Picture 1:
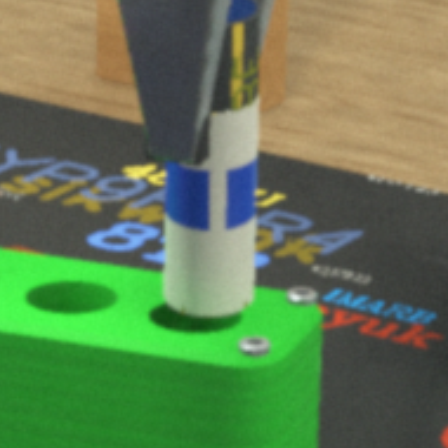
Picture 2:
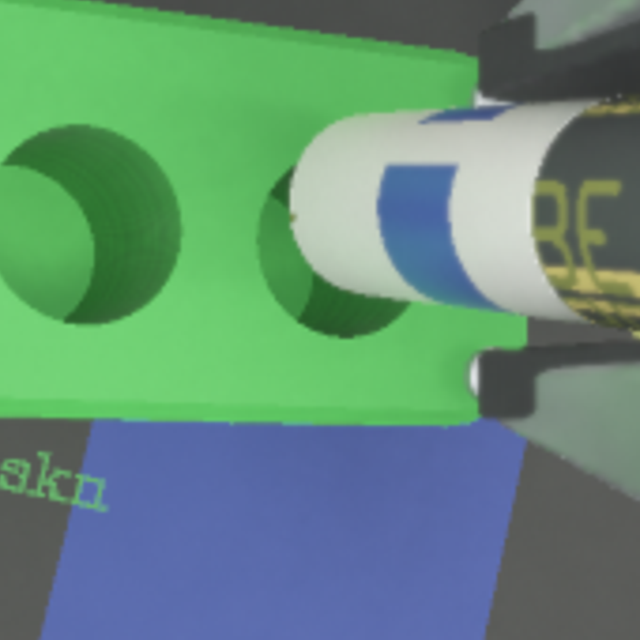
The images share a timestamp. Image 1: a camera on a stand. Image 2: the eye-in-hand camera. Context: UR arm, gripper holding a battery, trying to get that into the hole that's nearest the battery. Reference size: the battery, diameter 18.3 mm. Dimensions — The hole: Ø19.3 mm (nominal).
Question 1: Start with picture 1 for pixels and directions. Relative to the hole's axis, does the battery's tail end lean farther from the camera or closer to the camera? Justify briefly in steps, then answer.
Leading end at x=208, y=296
30 mm back along its center line: x=211, y=165
If it were straight, that would be at x=212, y=158
The difference has a component of 5.8 px closer to the camera
At about 1.59 px/mm, that's 5.8 / 1.59 = 3.6 mm
Its tail end leans asin(3.6 / 30) = 7° that way, so its leading end points farther from the camera
So: closer

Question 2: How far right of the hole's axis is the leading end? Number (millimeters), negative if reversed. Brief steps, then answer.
Leading end at x=208, y=296, hole at x=195, y=316
Gap along the axis ≈ 3.1 mm
Pushed straight in, it lands at x=208, y=310
Its miss has a component of 13.1 px right
Scale that way ≈ 4.9 px/mm
Offset = 13.1 / 4.9 = 2.7 mm
So: 2.7

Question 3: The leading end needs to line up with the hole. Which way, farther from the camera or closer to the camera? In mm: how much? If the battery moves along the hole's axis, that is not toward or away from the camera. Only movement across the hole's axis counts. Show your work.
Picture 1: leading end at x=208, y=296, hole at x=195, y=316
Picture 2: leading end at x=370, y=204, hole at x=344, y=245
Let g be the gap along the axis, d the offset away from picture 1's camera, and s the offset to the right in picture 1
s ≈ 2.7 mm
In picture 1 it looks 4.1 mm out along the axis: 0.93 g + 0.37 d = 4.1
In picture 2 it looks -3.5 mm across the axis (down is positive): -1.0 d - 0.09 s = -3.5
Solving: g = 3.1 mm, d = 3.3 mm
So: 3.3 mm closer

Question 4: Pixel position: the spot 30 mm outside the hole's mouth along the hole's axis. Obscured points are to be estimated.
x=199, y=178

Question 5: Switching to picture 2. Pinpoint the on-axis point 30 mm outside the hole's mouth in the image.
x=482, y=215

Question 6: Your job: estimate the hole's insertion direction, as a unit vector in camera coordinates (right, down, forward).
[-0.47, 0.00, 0.88]

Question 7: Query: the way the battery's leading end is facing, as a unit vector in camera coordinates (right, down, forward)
[-0.50, -0.12, 0.86]

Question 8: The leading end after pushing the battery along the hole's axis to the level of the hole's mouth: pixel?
x=357, y=207
